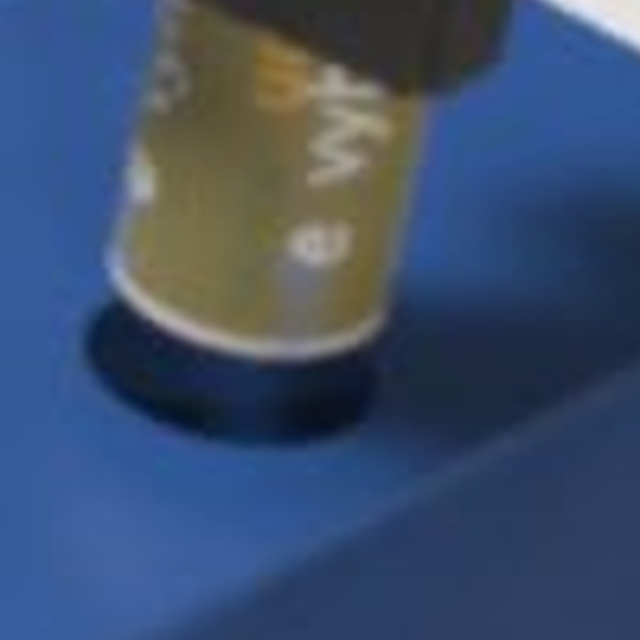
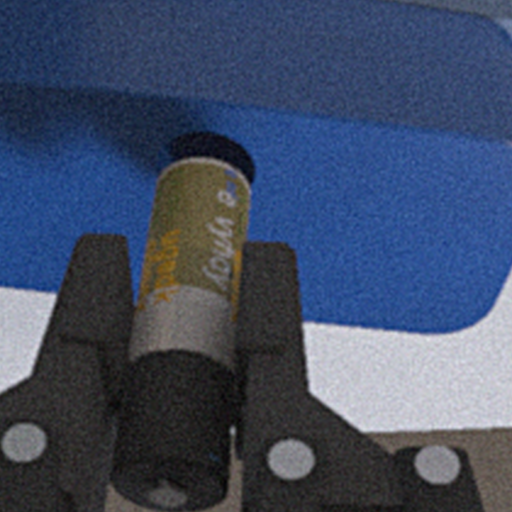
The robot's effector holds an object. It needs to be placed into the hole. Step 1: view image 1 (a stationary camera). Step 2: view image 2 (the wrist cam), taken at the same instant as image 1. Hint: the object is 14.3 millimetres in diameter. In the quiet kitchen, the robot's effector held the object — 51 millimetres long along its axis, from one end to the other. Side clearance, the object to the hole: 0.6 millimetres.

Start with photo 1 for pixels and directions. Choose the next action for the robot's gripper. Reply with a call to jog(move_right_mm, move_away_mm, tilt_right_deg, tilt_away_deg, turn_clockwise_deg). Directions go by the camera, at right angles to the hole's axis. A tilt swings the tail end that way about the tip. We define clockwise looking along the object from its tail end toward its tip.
jog(0.0, 0.0, 0, 0, 0)
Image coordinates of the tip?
(247, 284)
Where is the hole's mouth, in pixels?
(230, 363)
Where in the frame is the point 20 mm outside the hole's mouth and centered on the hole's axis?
(298, 33)
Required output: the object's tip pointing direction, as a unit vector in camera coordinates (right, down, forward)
[-0.11, 0.86, 0.49]
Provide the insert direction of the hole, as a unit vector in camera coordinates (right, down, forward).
[-0.11, 0.86, 0.49]
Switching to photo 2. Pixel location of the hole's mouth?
(205, 169)
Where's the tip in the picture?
(202, 191)
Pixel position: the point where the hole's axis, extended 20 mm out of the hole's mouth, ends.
(193, 267)
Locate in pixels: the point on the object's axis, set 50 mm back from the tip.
(169, 488)
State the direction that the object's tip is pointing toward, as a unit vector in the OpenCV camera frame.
[0.02, -0.74, 0.67]
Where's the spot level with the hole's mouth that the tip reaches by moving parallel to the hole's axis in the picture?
(205, 169)
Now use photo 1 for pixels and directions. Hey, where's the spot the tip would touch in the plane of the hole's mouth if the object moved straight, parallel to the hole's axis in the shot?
(230, 363)
